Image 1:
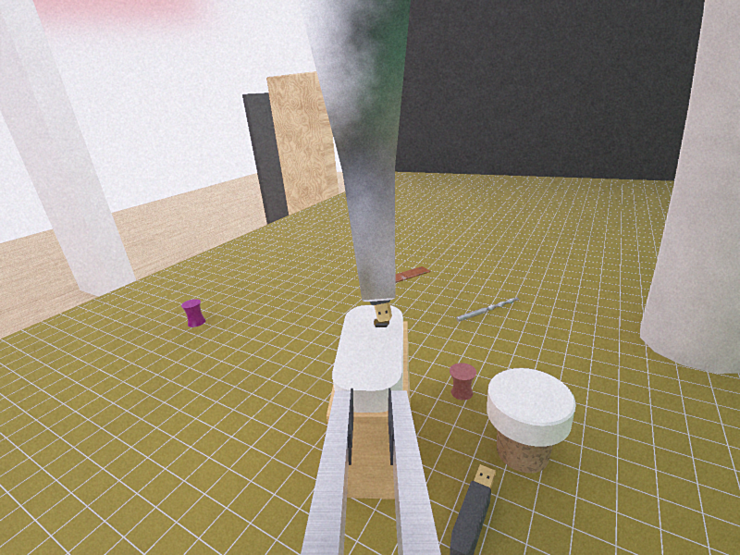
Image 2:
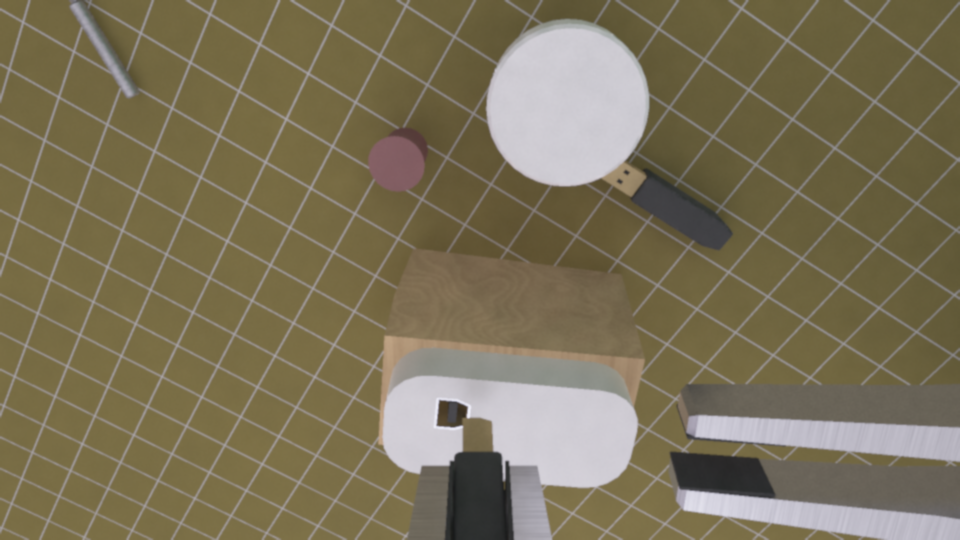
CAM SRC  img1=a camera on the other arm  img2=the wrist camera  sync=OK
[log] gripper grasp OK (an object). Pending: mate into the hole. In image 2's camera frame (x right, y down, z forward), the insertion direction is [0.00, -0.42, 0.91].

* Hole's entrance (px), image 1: (381, 323)
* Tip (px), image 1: (384, 317)
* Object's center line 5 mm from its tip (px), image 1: (382, 309)
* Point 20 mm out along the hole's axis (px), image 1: (379, 291)
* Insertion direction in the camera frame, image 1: [0.08, 0.86, 0.50]
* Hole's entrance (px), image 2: (452, 414)
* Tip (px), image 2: (477, 428)
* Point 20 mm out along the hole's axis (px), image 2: (449, 465)
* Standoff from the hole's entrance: 8.4 mm
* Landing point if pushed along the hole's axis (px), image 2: (477, 408)
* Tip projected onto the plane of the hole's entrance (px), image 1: (385, 330)
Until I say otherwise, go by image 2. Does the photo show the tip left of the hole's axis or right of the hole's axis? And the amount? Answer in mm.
6.5 mm right
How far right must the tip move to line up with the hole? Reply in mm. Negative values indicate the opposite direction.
-6.5
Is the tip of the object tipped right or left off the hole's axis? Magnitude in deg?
1 degree left
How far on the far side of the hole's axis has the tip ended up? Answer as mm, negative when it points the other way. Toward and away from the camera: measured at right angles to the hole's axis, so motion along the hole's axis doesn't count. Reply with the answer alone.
-2.1
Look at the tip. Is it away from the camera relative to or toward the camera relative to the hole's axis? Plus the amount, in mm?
2.1 mm toward
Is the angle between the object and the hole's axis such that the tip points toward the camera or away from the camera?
Toward
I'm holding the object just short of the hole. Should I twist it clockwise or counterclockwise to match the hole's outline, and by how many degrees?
Clockwise, 6 degrees.
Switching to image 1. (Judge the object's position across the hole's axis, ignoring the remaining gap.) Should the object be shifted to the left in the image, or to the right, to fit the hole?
It should be shifted to the left.
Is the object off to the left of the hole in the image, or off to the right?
It's off to the right.
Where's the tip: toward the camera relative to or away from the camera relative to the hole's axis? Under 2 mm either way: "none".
Toward
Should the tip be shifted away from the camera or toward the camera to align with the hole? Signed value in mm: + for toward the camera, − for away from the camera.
-6.5
